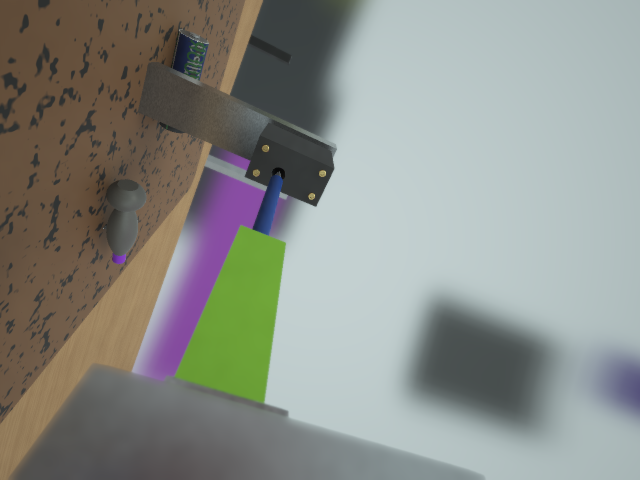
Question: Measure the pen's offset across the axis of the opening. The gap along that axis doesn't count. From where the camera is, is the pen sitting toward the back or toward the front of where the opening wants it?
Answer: front
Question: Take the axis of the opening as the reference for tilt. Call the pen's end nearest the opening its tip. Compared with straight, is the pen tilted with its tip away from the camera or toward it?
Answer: It's tilted with its tip toward the camera.
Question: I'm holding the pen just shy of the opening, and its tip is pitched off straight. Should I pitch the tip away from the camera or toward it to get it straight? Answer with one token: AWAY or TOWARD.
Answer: AWAY
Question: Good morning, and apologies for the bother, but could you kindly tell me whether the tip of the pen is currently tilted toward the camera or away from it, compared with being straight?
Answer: Toward
